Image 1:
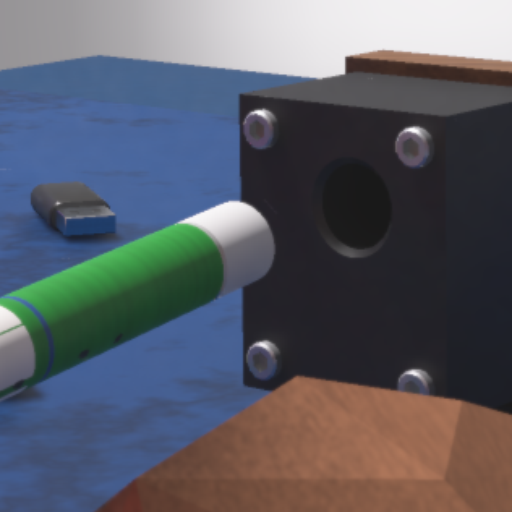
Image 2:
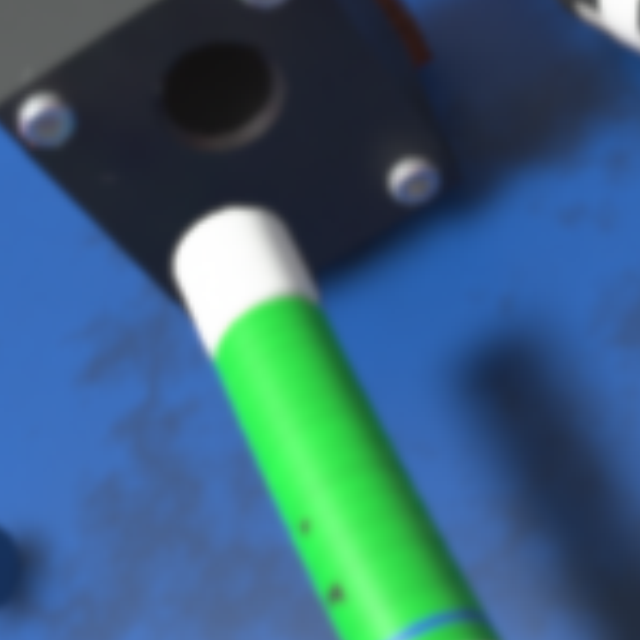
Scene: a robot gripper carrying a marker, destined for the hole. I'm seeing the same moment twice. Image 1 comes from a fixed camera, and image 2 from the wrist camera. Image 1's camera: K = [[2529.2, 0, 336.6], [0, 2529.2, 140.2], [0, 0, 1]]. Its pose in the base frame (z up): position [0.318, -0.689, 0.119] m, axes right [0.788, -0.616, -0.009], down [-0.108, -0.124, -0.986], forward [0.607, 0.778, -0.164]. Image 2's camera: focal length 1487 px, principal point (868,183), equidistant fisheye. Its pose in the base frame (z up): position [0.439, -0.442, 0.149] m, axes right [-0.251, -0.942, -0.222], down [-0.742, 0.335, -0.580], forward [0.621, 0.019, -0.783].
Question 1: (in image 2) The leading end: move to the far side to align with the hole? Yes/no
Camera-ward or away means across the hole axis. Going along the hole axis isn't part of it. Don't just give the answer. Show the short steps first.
Image 2: leading end at (230,248), hole at (219,96)
Image 1: leading end at (243,240), hole at (351,207)
Let g be the gap along the axis, d the offset away from image 2's camera, and s the offset to the right in image 2
s ≈ -3.4 mm
In image 2 it looks 16.8 mm out along the axis: 0.62 g + 0.78 d + 0.01 s = 16.8
In image 1 it looks 0.8 mm across the axis (down is positive): 0.78 d + 0.62 s = 0.8
Solving: g = 22.5 mm, d = 3.7 mm
=> no
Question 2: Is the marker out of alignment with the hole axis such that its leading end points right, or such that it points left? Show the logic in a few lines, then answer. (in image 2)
Leading end at (230,248)
30 mm back along its center line: (321,446)
If it were straight, that would be at (288,450)
The difference has a component of 33.4 px right
At about 9.72 px/mm, that's 33.4 / 9.72 = 3.4 mm
Its back end leans asin(3.4 / 30) = 7° that way, so its leading end points left
=> left
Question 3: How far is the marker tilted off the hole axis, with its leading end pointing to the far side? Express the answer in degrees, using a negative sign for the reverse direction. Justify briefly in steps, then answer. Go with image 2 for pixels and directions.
If it were straight, the marker would be seen about 44° from end-on
It's seen about 47° from end-on
Its back end leans 47 - 44 = 3° to the far side, so its leading end points to the near side
=> -3
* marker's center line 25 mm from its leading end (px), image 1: (149,282)
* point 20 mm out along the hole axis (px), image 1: (274,227)
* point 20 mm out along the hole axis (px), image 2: (248,203)
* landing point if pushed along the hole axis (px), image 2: (199,126)
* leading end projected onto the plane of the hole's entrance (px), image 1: (330,218)
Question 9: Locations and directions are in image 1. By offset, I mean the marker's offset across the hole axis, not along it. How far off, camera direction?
5.0 mm too far from the camera.
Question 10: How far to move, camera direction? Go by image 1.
5.0 mm toward the camera.
